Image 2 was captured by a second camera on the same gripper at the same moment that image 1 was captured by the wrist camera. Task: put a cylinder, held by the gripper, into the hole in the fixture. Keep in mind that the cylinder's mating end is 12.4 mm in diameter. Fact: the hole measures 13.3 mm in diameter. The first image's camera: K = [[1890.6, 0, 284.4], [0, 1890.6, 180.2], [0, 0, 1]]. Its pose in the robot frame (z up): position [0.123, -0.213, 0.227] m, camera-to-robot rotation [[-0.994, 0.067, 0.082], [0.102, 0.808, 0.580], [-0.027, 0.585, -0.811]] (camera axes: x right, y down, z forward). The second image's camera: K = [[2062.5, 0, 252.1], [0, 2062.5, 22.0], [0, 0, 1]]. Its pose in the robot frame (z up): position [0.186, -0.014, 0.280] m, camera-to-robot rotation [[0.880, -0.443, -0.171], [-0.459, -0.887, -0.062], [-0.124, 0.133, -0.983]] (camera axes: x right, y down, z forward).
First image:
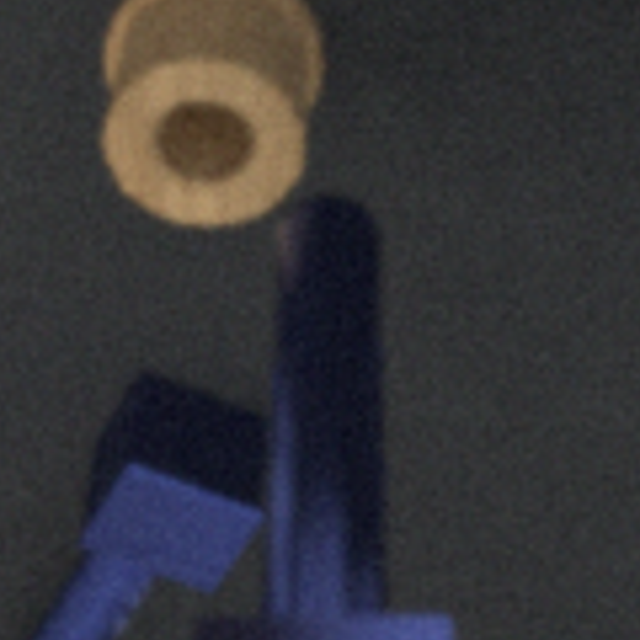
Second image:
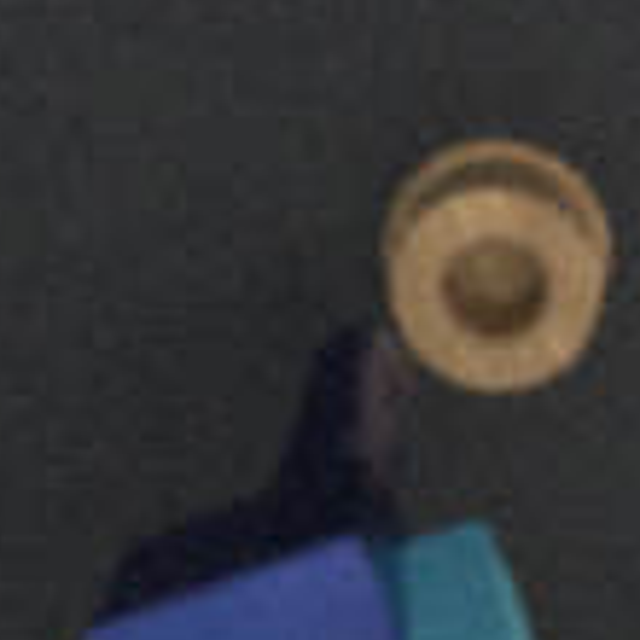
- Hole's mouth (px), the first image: (204, 147)
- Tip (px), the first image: (329, 234)
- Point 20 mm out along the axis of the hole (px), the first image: (194, 240)
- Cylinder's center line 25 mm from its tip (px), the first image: (328, 370)
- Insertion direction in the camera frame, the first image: [0.03, -0.58, 0.81]
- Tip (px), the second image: (362, 375)
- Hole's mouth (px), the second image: (494, 290)
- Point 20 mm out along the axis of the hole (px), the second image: (493, 334)
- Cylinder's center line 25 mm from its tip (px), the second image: (345, 444)
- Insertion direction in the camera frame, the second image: [0.12, -0.13, 0.98]
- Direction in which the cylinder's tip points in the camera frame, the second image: [0.13, -0.13, 0.98]
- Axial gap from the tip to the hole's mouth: 18.3 mm
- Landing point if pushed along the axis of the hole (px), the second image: (372, 332)
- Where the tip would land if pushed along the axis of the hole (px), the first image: (331, 149)

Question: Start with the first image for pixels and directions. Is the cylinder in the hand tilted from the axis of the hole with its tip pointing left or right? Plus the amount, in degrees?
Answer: 0.0°

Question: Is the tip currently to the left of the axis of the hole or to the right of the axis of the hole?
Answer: Right

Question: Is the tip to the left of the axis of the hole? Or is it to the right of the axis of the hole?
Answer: Right
